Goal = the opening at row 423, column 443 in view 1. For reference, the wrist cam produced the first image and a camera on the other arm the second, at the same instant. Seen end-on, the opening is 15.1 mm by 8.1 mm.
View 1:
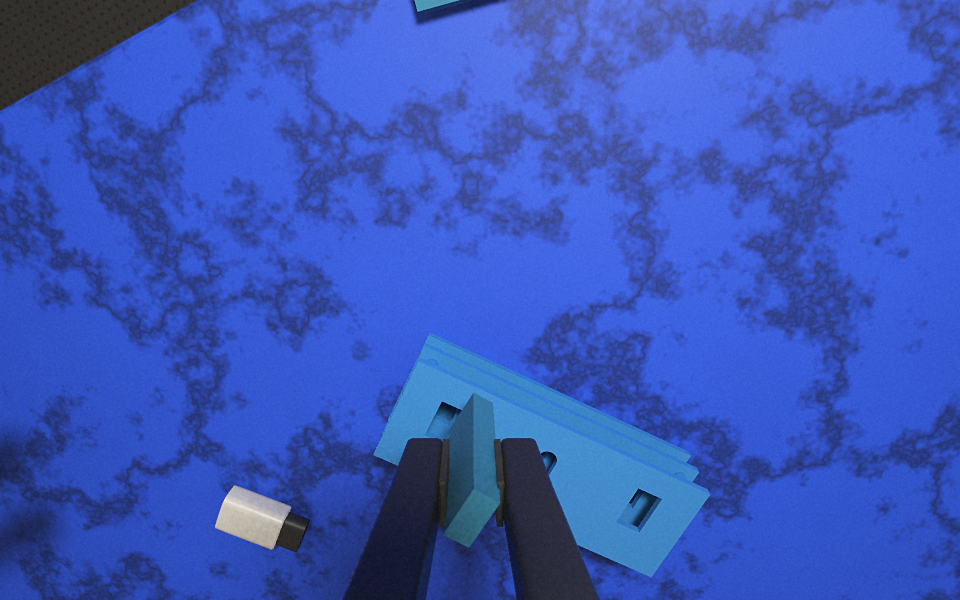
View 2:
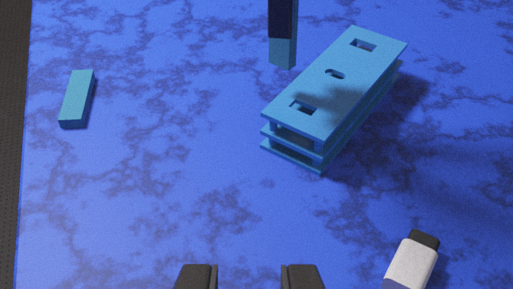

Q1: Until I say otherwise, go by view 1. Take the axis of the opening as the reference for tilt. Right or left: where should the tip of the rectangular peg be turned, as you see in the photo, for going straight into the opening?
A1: right
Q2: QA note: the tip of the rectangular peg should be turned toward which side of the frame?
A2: Right
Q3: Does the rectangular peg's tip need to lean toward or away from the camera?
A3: It needs to lean toward the camera.
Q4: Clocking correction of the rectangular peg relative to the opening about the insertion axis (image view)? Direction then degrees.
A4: CCW 6 deg
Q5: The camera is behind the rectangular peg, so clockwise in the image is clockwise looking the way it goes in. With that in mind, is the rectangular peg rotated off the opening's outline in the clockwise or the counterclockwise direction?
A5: It's rotated off in the clockwise direction.
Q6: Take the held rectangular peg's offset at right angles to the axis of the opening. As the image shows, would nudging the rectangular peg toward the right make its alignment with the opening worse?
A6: Yes
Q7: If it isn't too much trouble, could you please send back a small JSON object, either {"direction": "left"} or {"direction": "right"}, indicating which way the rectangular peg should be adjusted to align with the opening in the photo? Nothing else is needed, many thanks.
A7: {"direction": "left"}
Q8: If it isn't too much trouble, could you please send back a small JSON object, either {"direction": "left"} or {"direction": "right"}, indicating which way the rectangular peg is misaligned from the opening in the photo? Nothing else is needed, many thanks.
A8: {"direction": "right"}
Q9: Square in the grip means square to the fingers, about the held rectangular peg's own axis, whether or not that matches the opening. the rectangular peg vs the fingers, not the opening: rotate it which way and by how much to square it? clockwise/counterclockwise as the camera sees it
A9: counterclockwise, 30°
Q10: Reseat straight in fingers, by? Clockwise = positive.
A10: -30°
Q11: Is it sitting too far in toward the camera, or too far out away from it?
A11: Too far in toward the camera
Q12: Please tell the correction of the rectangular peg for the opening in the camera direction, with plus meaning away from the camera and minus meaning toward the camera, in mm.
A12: +16 mm
